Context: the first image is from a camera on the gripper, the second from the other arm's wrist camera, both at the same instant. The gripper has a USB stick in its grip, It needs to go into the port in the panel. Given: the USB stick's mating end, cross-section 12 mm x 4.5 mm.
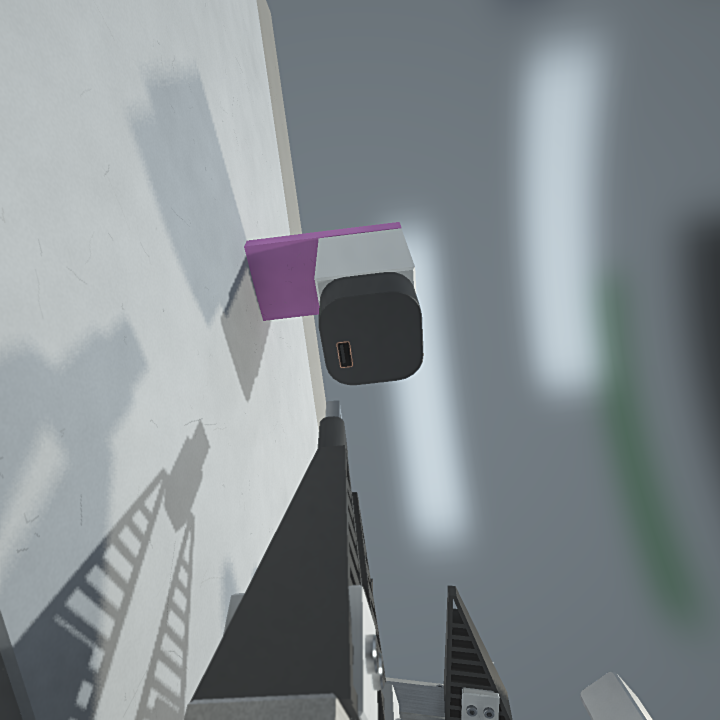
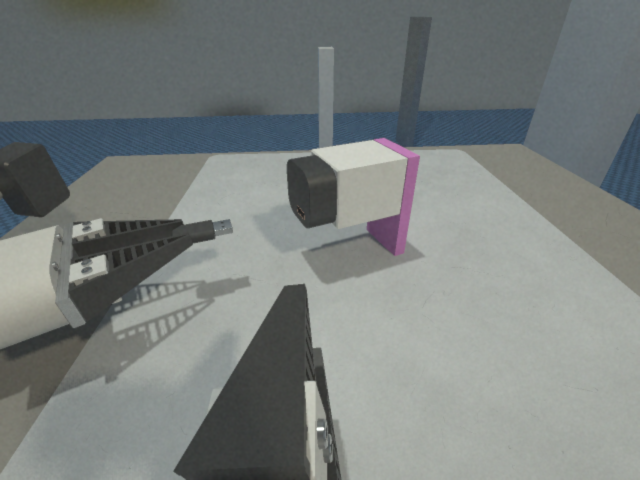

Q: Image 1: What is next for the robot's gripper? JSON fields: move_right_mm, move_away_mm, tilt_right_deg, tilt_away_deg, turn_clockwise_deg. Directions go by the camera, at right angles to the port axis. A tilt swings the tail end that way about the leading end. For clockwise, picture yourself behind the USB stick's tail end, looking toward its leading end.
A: {"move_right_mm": 3.9, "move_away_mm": 7.2, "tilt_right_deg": 1, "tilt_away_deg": 4, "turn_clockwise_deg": -2}
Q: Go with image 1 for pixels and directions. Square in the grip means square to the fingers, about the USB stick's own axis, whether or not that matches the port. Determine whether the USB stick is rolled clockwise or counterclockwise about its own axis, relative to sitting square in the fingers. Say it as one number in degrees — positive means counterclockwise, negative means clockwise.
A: -4
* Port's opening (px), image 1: (344, 354)
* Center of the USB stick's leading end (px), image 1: (334, 415)
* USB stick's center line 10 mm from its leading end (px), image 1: (334, 433)
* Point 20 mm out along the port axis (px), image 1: (345, 382)
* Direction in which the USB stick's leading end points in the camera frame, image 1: [-0.03, -0.49, 0.87]
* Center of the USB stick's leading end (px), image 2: (231, 225)
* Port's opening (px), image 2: (300, 212)
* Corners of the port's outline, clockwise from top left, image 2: (297, 205), (304, 213), (304, 219), (297, 211)
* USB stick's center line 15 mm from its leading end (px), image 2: (209, 230)
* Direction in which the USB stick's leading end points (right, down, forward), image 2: [0.94, -0.20, 0.28]
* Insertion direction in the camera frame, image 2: [0.91, -0.23, 0.34]
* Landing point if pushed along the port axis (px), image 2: (297, 211)
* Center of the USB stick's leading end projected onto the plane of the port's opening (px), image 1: (335, 340)
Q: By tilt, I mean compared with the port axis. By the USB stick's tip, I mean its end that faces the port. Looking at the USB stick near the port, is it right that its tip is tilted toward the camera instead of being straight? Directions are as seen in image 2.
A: Yes
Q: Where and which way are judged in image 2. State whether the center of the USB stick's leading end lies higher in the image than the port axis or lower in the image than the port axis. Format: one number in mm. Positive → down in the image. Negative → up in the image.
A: -1.3
